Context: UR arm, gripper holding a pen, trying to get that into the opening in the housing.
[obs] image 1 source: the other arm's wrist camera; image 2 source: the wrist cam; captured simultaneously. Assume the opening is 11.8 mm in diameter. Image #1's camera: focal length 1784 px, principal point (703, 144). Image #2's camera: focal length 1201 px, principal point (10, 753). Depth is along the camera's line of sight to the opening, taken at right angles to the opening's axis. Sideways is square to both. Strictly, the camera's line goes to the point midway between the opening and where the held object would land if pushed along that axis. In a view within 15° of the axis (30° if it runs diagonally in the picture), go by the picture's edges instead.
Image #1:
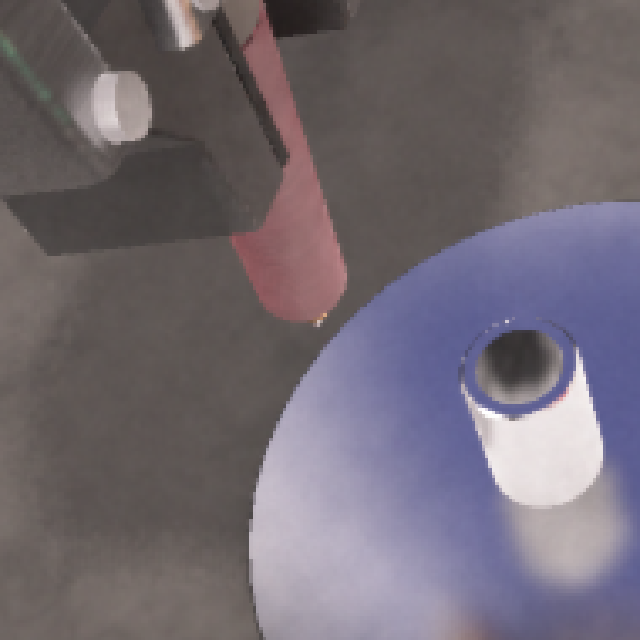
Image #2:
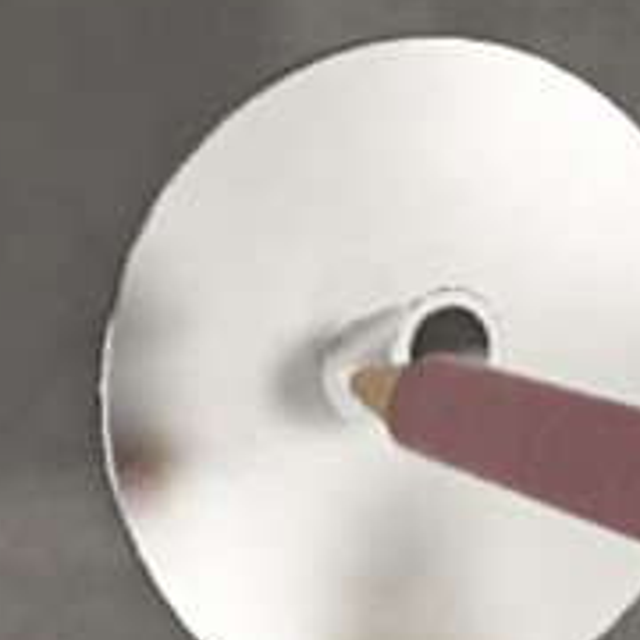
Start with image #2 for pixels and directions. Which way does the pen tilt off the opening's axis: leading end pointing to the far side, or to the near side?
Near side
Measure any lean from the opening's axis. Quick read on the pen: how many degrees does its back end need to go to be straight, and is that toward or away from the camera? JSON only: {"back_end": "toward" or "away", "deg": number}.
{"back_end": "toward", "deg": 8}
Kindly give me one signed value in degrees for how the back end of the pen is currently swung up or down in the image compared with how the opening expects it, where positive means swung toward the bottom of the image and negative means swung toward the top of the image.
+18°
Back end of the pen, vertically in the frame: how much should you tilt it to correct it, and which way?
18°, up
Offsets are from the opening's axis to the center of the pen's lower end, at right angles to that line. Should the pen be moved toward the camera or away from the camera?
away from the camera
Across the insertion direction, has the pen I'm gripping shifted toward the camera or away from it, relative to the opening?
It has shifted toward the camera.
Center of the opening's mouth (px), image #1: (519, 366)
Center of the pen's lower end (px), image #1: (317, 320)
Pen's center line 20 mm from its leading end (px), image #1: (297, 270)
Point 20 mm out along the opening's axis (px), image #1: (492, 279)
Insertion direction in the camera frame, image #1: [0.09, 0.64, 0.77]
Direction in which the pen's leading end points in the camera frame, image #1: [-0.09, 0.38, 0.92]
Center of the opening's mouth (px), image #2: (450, 350)
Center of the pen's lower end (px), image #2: (339, 374)
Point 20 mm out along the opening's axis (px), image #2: (534, 329)
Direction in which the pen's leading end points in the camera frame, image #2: [-0.33, -0.45, 0.83]
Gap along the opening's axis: 16 mm
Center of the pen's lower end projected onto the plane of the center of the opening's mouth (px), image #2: (288, 388)
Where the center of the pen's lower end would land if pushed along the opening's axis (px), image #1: (348, 390)
